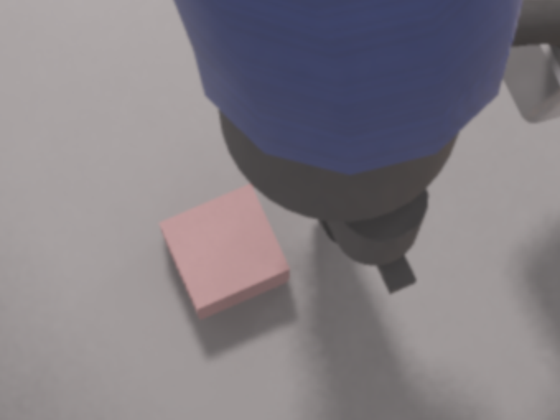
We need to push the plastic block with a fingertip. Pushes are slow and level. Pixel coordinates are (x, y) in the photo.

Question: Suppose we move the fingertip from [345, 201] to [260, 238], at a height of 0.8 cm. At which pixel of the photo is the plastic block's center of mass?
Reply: [225, 252]

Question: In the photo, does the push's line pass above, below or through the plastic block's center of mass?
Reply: Through it

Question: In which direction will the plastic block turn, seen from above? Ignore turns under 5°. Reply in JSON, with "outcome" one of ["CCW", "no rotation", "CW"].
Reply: {"outcome": "no rotation"}
